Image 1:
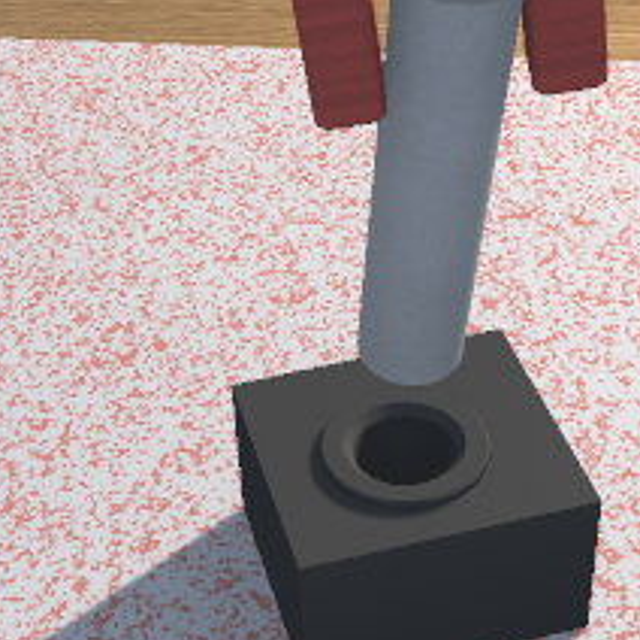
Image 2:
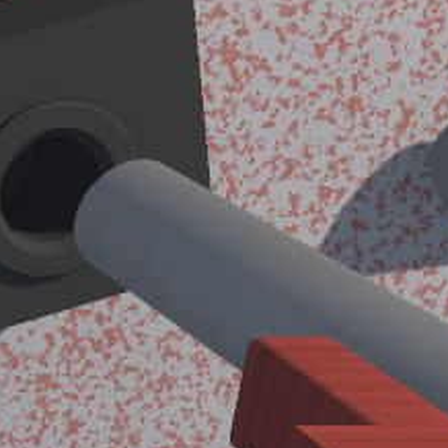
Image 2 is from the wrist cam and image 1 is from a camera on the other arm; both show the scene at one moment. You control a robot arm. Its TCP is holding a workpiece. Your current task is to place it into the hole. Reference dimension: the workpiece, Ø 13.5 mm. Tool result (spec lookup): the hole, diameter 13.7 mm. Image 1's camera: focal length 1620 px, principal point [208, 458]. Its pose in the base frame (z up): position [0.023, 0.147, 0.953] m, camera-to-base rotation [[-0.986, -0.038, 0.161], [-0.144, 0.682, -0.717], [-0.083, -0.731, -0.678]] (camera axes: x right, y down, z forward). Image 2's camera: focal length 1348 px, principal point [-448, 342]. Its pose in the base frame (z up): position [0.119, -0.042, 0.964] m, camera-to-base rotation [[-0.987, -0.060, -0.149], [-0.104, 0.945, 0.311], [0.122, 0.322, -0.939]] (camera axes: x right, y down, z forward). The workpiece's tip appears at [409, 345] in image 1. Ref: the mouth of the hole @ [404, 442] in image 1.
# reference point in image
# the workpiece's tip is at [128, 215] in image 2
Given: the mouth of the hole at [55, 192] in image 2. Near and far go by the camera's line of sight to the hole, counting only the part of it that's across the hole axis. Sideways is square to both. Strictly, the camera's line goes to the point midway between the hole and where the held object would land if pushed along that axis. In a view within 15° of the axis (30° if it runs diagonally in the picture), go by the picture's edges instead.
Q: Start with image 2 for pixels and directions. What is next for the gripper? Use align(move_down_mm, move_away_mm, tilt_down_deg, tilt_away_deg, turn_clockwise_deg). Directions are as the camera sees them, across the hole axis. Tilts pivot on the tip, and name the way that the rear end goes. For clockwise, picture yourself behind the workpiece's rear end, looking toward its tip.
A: align(1.1, -0.4, -5, -8, 0)
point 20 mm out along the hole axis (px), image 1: [404, 324]
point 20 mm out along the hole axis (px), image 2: [139, 231]
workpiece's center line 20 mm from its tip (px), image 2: [240, 287]
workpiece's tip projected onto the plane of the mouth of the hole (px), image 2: [62, 185]
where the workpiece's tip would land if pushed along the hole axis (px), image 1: [409, 438]

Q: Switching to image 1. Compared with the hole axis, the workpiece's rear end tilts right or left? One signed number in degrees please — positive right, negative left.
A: 5
